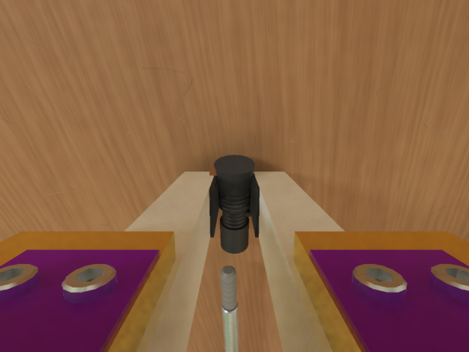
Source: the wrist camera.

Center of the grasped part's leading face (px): [234, 243]
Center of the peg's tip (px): [228, 270]
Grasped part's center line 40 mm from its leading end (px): [234, 174]
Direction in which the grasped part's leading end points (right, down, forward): [0.00, 0.86, 0.52]
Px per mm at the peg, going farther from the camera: 1.6
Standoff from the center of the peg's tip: 14.0 mm
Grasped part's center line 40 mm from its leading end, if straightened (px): [232, 174]
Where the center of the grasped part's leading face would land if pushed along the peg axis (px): [235, 262]
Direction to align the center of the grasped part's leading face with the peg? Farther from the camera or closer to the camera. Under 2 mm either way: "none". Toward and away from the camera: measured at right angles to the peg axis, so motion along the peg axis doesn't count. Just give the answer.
Closer
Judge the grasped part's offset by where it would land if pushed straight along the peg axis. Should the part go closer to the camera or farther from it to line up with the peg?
Closer
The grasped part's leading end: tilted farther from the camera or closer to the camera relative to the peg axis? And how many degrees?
0 degrees
